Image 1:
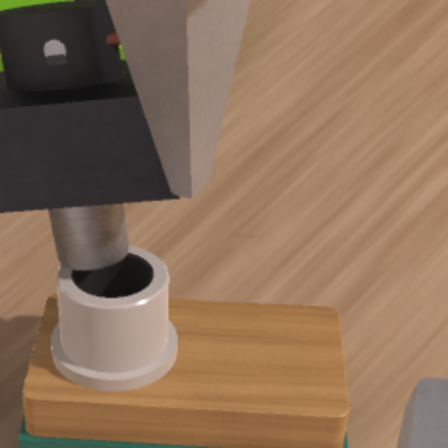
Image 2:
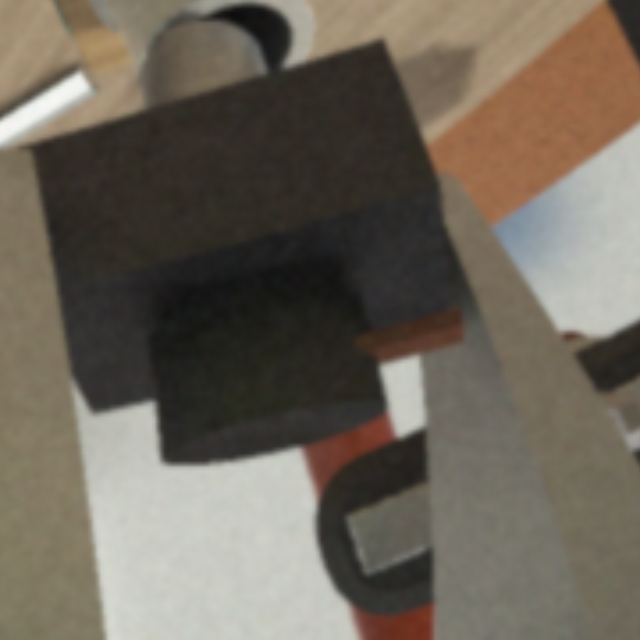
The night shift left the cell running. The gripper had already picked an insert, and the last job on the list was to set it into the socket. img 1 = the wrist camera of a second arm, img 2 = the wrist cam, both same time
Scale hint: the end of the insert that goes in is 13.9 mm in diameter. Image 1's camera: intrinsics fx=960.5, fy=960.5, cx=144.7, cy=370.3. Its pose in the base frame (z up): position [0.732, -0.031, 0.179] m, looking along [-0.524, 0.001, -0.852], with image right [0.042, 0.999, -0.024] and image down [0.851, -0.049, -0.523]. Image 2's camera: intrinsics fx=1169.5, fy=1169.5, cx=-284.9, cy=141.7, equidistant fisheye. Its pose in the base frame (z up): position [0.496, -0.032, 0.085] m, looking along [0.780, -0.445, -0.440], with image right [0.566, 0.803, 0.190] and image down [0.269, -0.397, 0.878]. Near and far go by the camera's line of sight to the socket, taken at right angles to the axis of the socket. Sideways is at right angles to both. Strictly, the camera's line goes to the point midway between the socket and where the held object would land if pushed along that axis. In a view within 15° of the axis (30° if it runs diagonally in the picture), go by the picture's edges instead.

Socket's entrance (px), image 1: [112, 273]
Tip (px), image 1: [93, 254]
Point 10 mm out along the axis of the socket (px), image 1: [111, 228]
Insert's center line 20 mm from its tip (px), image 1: [76, 154]
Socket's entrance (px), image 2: [229, 55]
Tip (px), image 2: [200, 67]
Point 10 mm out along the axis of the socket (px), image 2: [259, 120]
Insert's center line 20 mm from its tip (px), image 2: [231, 206]
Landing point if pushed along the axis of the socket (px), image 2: [193, 52]
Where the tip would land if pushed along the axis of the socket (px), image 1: [94, 264]
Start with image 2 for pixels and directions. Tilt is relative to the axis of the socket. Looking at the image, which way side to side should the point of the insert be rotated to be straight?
Left
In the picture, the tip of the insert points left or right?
right
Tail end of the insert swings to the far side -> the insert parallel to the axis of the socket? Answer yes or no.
Yes
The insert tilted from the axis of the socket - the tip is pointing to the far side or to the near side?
Far side
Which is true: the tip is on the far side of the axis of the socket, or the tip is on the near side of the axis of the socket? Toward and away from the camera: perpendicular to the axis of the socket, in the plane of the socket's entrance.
Near side
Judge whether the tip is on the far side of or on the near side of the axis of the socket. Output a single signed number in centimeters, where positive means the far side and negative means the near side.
-0.31
